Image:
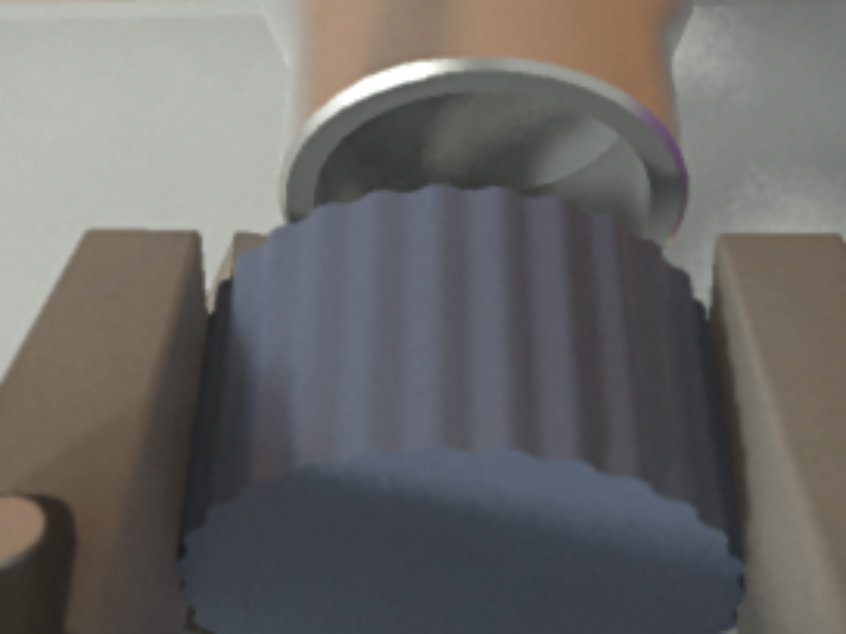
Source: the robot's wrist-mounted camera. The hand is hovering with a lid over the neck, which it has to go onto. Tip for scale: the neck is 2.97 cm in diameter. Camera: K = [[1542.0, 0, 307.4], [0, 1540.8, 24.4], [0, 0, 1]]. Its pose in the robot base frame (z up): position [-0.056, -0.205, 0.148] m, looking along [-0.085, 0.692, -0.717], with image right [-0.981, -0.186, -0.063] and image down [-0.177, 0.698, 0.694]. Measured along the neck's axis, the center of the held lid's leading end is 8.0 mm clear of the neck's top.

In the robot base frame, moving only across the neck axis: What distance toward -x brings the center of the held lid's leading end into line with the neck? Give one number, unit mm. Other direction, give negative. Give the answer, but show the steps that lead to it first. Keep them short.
Move to the right ≈ 2.0 mm, along [-0.96, -0.27, 0.00]
Move away from the viewer ≈ -5.8 mm, along [-0.27, 0.96, 0.00]
x: 2.0 × -0.96 + -5.8 × -0.27 = -0.4 mm
Answer: +0.4
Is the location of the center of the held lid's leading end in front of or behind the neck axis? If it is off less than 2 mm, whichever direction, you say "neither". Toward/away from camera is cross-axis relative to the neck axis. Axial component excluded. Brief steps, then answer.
Leading end at [455, 345], neck at [480, 206]
Gap along the axis ≈ 8.0 mm
Pushed straight on, it lands at [454, 256]
Its miss has a component of 49.4 px away from the viewer
Scale that way ≈ 8.46 px/mm
Offset = 49.4 / 8.46 = 5.8 mm
Answer: Behind
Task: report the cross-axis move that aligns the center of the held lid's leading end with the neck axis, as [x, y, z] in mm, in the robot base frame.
[-0.4, -6.2, 0.0]
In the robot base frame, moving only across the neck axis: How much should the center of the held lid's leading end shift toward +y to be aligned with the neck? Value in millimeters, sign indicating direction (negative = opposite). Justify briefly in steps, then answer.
Move to the right ≈ 2.0 mm, along [-0.96, -0.27, 0.00]
Move away from the viewer ≈ -5.8 mm, along [-0.27, 0.96, 0.00]
y: 2.0 × -0.27 + -5.8 × 0.96 = -6.1 mm
Answer: -6.1
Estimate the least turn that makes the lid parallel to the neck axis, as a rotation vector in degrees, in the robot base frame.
[0, 0, 0]
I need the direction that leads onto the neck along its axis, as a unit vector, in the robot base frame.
[0.00, 0.00, -1.00]
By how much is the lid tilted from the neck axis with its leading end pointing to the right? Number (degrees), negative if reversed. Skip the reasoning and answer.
0
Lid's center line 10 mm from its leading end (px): [455, 470]
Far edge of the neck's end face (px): [481, 321]
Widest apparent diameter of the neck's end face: 395 px
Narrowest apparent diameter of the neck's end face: 250 px
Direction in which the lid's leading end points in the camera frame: [0.06, -0.69, 0.72]
